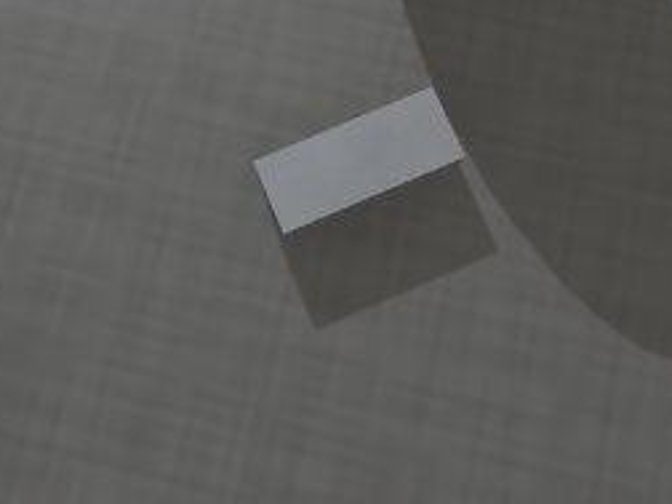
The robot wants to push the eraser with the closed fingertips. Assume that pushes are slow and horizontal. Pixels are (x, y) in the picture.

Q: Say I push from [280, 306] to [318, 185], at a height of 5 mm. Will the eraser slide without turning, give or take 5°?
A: No.
